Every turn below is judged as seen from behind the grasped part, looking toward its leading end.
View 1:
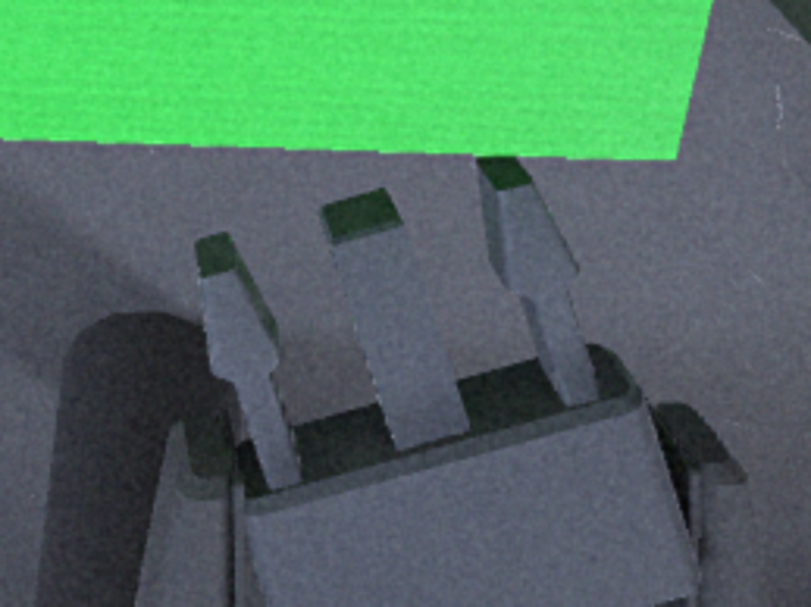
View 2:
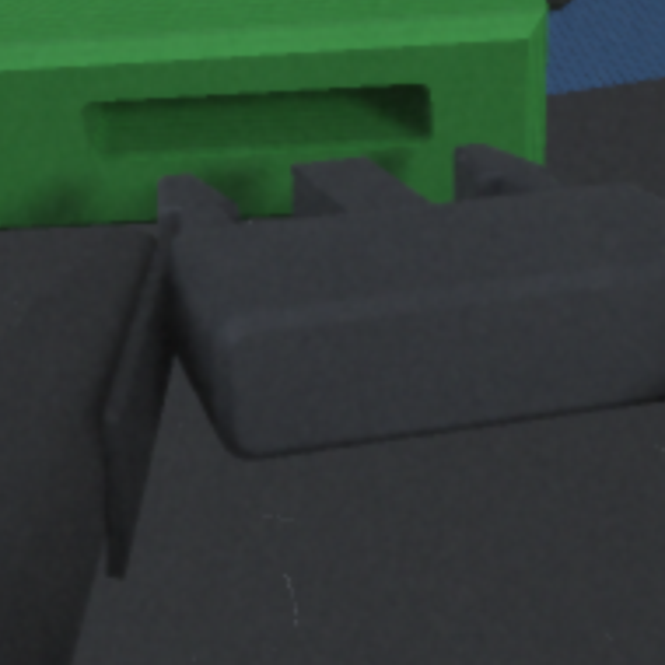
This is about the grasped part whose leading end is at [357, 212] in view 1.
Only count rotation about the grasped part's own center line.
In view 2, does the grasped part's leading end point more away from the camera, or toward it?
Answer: Away
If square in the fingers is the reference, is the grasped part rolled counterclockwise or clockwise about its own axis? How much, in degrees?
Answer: Counterclockwise, 3°
